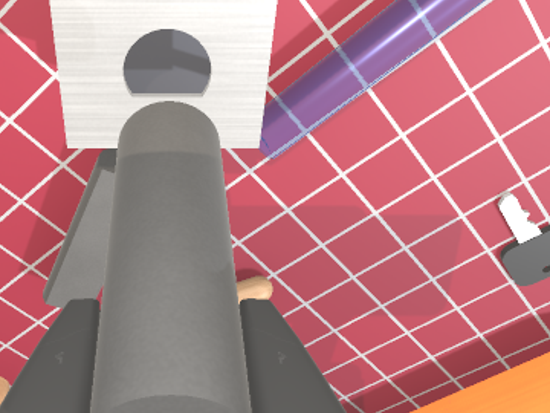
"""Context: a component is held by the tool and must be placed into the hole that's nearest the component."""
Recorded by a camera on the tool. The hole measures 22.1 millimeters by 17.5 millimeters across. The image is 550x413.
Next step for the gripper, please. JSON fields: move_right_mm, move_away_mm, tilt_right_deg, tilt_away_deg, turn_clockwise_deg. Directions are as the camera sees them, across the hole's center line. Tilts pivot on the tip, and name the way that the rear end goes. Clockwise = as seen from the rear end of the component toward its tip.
{"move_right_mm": -0.2, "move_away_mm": 0.2, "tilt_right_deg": 0, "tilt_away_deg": 1, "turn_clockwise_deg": 0}
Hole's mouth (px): [167, 73]
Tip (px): [168, 148]
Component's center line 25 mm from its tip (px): [169, 222]
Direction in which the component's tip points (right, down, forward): [0.00, -0.69, 0.72]
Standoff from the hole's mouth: 34.7 mm
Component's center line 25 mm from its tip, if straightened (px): [169, 223]
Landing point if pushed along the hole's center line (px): [168, 72]
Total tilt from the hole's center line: 1 degree
